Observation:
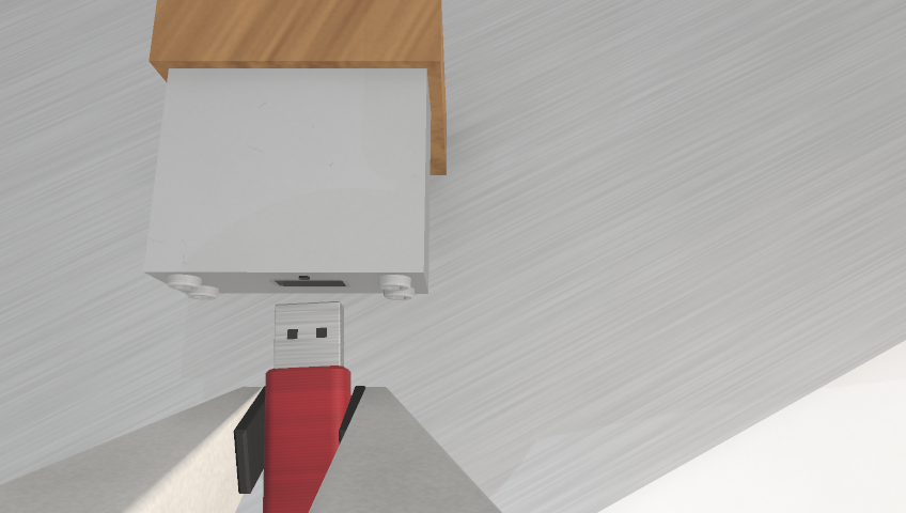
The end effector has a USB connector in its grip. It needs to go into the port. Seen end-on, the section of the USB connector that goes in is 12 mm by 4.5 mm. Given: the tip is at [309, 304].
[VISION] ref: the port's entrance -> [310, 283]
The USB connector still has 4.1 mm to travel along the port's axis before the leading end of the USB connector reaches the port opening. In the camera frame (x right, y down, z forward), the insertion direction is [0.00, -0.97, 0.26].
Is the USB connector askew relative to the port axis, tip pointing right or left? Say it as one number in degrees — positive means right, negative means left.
-3
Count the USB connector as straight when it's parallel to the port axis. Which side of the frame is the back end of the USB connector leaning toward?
Right
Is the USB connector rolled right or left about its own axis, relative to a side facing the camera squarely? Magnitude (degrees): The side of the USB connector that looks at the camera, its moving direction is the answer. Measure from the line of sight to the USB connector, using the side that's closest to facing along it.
12° left
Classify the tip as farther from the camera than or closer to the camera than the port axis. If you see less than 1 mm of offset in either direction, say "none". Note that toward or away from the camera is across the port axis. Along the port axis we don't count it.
none
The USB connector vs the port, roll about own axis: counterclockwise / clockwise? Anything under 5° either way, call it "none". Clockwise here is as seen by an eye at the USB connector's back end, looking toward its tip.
none
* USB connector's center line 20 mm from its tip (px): [309, 414]
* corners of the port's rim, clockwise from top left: [273, 280], [342, 280], [346, 286], [280, 286]
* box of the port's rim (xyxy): [273, 280, 346, 286]
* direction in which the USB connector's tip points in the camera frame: [-0.05, -0.96, 0.26]
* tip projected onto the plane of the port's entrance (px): [311, 283]
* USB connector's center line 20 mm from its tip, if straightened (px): [303, 415]
